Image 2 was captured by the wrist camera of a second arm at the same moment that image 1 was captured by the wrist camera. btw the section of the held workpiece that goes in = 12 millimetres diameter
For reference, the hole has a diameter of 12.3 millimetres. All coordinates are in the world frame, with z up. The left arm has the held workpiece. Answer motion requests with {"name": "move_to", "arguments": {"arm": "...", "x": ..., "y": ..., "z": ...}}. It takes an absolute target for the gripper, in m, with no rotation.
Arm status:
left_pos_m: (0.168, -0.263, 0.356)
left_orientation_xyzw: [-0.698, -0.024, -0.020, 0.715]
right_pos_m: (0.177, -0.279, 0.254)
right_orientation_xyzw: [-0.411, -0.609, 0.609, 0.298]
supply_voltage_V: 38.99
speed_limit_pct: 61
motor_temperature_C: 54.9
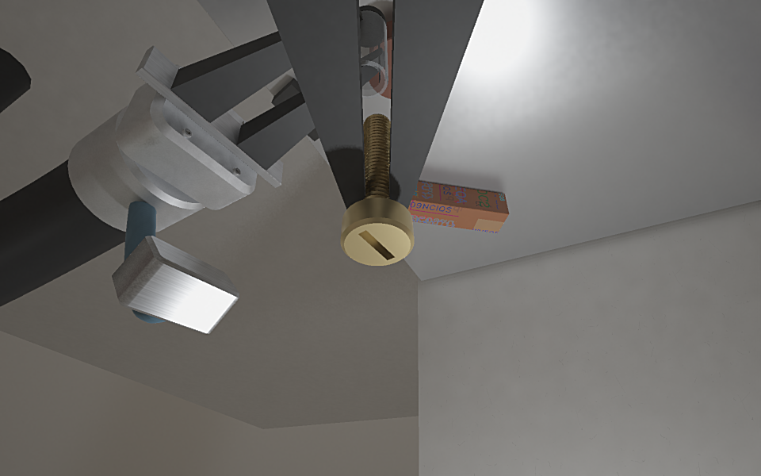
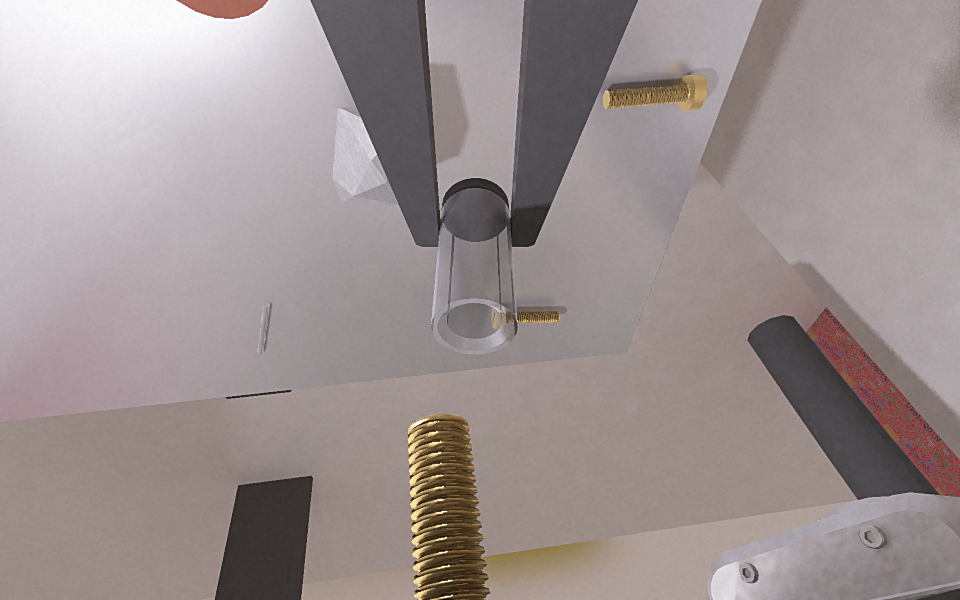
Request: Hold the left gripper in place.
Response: {"name": "move_to", "arguments": {"arm": "left", "x": 0.168, "y": -0.263, "z": 0.356}}
